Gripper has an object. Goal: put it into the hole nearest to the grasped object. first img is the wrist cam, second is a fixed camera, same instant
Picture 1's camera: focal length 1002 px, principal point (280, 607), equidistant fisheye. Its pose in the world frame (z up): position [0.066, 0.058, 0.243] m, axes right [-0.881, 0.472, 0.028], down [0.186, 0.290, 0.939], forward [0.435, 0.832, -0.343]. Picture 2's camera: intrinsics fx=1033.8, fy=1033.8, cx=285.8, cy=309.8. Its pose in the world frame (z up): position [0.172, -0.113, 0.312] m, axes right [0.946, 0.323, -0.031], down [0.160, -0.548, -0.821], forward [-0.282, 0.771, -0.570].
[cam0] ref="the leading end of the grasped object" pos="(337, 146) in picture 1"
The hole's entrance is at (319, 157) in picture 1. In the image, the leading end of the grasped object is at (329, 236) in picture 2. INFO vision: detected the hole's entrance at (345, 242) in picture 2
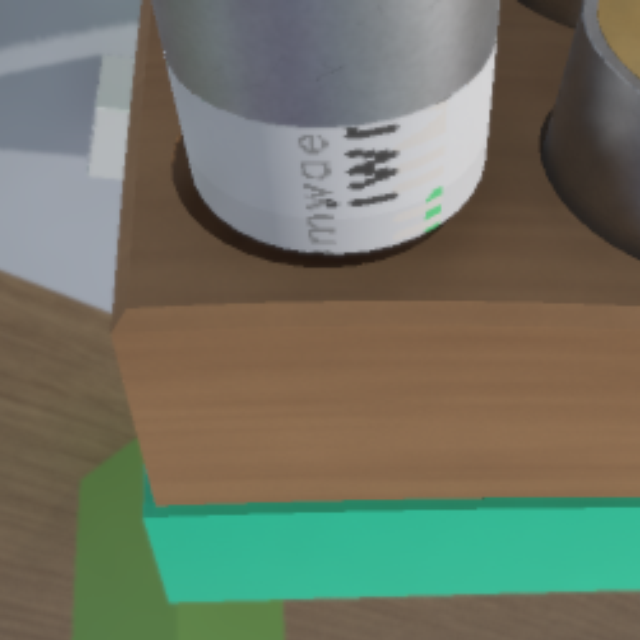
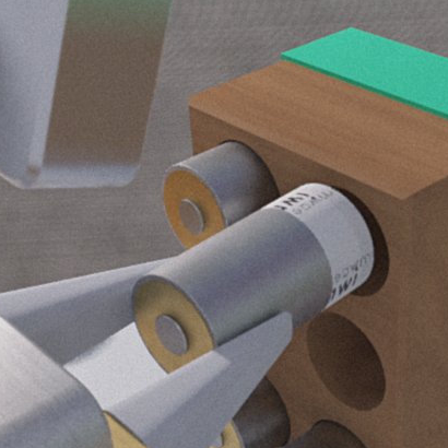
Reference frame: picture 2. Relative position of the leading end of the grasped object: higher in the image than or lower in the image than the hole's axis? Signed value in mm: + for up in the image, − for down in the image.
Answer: 3.5
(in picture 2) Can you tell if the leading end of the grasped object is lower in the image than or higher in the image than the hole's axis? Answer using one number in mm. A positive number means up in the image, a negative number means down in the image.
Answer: 3.5
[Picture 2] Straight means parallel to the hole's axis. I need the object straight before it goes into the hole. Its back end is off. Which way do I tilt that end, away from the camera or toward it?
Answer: Away from the camera.
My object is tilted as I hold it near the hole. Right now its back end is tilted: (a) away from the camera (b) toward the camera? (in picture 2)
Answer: b
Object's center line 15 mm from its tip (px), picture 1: (330, 43)
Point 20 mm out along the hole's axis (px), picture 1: (324, 24)
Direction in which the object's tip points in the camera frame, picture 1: [0.09, 0.34, 0.94]
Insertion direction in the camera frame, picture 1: [0.00, 0.34, 0.94]
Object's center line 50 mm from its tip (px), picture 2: (204, 314)
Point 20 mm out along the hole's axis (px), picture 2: (295, 268)
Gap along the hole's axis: 4.8 mm
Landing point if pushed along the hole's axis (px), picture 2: (340, 230)
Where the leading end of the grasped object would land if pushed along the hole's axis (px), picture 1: (335, 175)
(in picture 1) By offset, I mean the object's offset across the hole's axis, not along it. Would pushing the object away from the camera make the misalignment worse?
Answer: No
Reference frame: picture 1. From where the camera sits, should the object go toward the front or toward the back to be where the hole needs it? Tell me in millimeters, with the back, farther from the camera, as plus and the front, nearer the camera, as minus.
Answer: +3.0 mm
